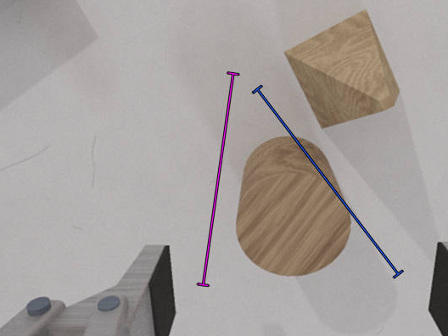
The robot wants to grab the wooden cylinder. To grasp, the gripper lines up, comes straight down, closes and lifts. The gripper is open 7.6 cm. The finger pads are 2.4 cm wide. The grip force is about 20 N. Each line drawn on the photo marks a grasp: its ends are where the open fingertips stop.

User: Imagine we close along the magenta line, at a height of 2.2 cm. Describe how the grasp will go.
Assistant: A finger catches its edge, and pushes it aside.
